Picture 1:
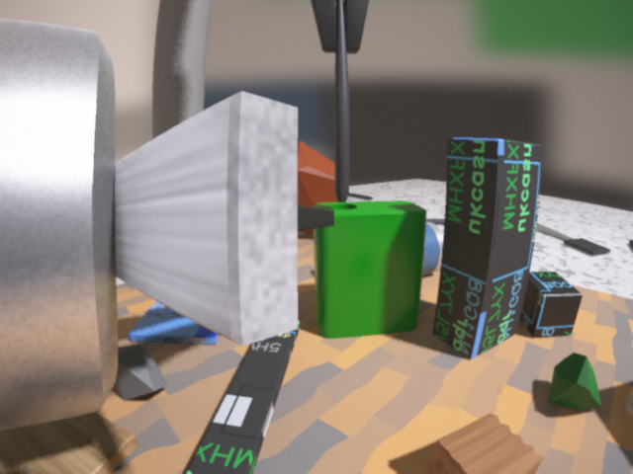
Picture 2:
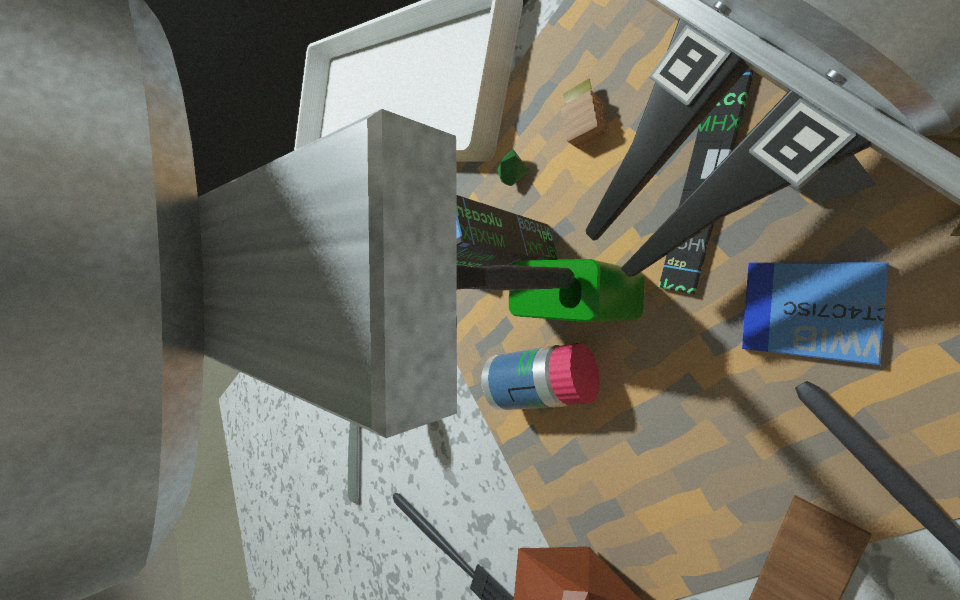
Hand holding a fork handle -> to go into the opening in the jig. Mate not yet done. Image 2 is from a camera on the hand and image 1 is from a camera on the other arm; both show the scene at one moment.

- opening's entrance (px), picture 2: (570, 292)
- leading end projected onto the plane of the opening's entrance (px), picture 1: (341, 209)
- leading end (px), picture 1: (341, 201)
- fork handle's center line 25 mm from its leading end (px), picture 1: (341, 138)
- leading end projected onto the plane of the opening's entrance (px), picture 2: (574, 278)
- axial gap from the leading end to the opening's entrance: 3 mm
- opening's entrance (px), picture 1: (344, 206)
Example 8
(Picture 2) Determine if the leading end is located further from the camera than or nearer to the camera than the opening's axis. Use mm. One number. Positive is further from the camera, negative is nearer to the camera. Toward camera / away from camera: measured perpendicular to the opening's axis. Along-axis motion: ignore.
-1
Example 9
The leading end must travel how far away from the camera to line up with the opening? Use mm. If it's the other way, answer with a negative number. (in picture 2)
1
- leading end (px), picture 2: (571, 277)
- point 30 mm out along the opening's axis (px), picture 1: (343, 134)
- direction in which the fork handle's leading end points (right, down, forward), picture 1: [0.00, 0.98, 0.20]
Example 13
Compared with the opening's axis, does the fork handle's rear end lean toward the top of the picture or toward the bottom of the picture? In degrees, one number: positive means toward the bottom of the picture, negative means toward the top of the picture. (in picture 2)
4
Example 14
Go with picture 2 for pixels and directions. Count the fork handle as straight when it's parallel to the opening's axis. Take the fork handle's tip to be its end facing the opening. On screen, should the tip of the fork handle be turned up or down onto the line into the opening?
down
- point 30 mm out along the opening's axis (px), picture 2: (531, 289)
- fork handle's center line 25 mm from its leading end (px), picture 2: (537, 277)
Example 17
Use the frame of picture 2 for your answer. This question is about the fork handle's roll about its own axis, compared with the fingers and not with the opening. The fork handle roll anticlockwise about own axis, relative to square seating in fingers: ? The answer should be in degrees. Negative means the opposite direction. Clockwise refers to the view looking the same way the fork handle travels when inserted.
0
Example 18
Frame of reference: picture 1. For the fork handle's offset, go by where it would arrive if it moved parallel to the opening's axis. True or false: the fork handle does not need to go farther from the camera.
False
